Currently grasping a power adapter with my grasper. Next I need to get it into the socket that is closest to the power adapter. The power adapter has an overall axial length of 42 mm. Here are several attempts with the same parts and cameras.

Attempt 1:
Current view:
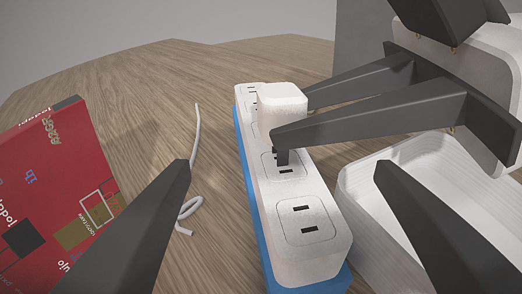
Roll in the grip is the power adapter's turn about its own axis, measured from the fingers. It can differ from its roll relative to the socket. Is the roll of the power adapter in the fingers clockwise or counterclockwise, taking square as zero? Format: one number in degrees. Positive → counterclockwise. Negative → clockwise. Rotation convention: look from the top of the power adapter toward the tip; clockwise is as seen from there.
13
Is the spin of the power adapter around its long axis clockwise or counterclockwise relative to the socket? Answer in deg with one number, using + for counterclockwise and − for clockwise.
0
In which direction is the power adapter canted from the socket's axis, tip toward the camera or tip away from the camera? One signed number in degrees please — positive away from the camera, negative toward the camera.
0
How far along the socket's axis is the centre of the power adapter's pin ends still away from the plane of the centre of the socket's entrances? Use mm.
0.2 mm

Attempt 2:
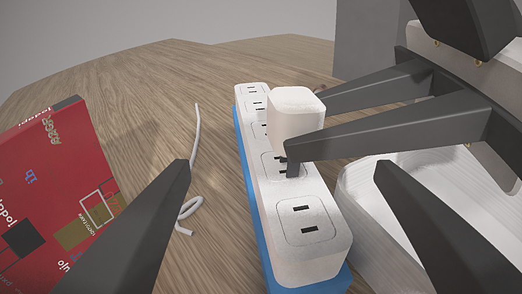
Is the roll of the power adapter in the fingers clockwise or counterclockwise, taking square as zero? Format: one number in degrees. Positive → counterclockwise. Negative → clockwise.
12
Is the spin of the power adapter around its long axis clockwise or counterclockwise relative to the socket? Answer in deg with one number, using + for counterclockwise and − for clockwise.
1
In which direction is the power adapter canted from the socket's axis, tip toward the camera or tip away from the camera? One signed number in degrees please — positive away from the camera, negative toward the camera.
0
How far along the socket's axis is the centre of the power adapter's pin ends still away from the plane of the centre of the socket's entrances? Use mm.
2.4 mm

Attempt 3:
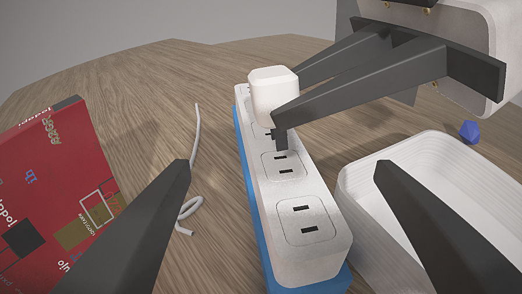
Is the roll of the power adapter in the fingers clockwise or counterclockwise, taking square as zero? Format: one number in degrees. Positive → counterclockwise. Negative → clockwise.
0
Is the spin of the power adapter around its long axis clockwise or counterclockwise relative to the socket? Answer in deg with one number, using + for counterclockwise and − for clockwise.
0
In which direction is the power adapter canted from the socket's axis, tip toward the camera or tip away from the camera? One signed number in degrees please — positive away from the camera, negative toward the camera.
-1
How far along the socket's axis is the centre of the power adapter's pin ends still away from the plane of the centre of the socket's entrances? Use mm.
8.7 mm

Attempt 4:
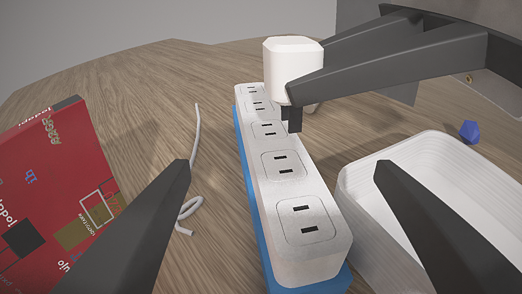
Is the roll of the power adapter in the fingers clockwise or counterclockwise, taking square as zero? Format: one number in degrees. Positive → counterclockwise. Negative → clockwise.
6
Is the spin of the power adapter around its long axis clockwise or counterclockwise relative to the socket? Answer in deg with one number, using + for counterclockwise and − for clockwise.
1
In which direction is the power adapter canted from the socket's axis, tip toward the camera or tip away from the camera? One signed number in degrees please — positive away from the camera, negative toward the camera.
1
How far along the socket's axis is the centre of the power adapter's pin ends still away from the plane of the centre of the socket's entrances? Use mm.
26.0 mm

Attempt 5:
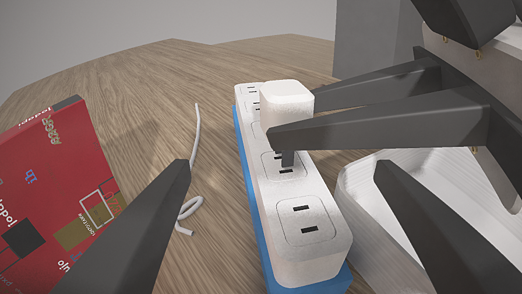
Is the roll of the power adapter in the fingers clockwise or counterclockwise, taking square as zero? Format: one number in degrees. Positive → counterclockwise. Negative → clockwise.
28
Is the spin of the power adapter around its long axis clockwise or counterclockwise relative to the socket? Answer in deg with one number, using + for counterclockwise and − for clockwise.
3
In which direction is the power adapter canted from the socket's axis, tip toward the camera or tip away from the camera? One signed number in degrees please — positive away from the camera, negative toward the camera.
0
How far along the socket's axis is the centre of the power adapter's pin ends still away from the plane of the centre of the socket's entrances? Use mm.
3.2 mm

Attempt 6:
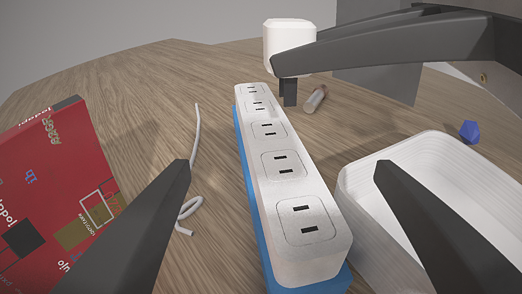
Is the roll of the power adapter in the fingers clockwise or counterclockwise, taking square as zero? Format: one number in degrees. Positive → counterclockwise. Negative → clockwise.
21
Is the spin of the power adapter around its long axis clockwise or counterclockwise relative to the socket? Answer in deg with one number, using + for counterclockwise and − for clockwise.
-4
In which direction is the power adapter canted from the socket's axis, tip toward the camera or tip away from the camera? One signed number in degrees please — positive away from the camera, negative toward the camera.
0
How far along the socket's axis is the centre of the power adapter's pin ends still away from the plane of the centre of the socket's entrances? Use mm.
33.4 mm

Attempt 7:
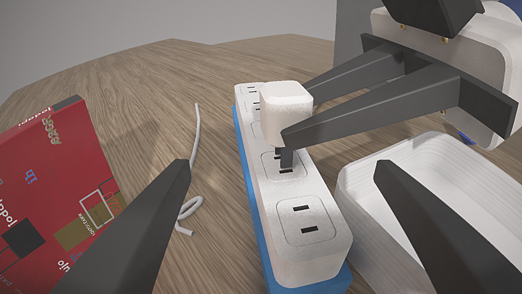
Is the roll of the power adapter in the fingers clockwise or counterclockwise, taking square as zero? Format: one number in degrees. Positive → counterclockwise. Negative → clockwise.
0
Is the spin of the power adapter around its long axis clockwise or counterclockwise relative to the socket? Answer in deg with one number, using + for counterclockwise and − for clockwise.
0
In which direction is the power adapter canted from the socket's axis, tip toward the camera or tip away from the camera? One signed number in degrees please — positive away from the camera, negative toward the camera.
0
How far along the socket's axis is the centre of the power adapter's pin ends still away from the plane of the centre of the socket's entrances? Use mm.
2.6 mm

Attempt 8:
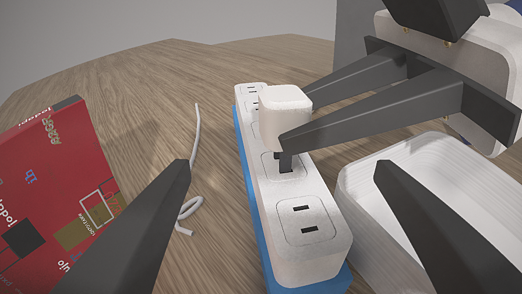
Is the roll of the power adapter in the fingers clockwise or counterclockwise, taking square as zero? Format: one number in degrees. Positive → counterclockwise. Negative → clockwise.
2
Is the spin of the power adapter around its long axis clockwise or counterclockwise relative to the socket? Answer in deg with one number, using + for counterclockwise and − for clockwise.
0
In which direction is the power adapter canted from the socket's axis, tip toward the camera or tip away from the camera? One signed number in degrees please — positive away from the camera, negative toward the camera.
0
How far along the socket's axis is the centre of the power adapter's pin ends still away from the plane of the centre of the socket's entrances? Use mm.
1.0 mm
